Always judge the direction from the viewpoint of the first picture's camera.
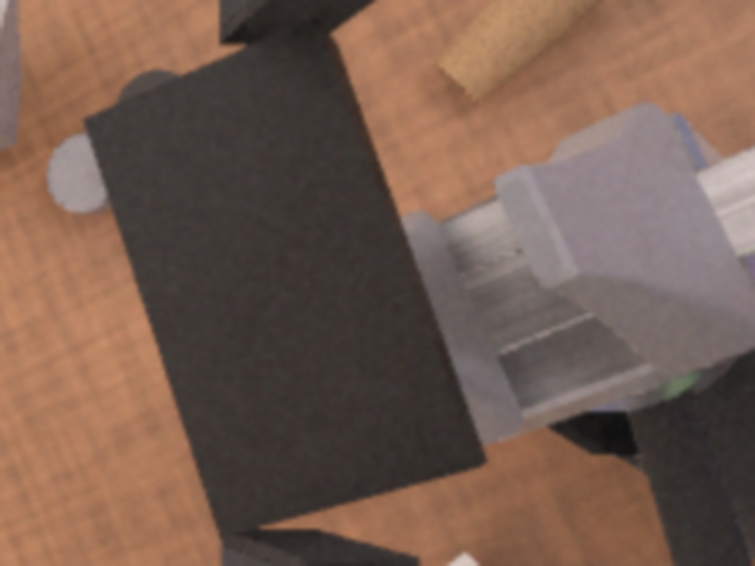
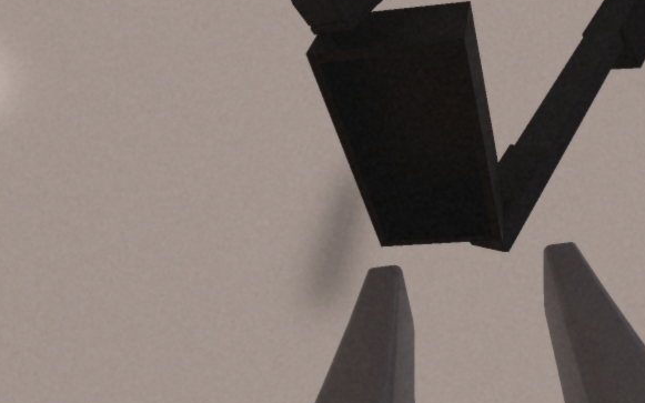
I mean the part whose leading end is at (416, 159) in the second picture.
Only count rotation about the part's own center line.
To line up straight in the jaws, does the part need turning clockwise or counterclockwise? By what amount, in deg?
18 deg clockwise
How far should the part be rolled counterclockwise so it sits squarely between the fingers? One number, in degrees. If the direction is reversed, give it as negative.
-18
